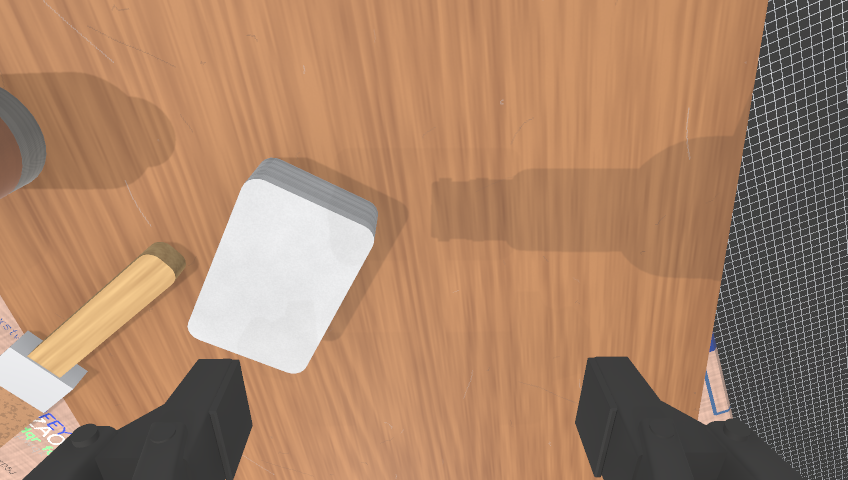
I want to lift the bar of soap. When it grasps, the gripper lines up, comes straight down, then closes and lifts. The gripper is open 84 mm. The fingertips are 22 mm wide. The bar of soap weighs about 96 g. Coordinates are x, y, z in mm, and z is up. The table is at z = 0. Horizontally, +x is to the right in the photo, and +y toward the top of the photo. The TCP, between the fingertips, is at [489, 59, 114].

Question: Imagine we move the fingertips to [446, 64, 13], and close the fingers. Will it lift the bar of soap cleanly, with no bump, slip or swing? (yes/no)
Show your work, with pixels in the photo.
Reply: Open fingertips: [211, 208] and [412, 208]
Their height above the table: 13 mm
Way in: clear.
The fingers overlap it by 13 mm from their tips.
Width at the pads: 62 mm
Once gripped, the pads press on it about 15° from head-on.
Weight: about 96 g
Center of mass: [283, 270], 32 mm horizontally from the middle of where it's gripped
The pads can hold that.
Answer: yes

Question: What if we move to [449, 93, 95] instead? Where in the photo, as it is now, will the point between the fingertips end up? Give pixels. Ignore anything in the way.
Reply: [254, 238]

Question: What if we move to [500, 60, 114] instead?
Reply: [457, 387]

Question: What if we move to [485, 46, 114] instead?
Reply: [400, 428]

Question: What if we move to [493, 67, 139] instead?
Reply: [433, 453]

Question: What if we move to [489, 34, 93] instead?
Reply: [415, 402]

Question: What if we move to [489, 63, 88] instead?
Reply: [414, 316]

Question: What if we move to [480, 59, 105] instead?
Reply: [381, 367]
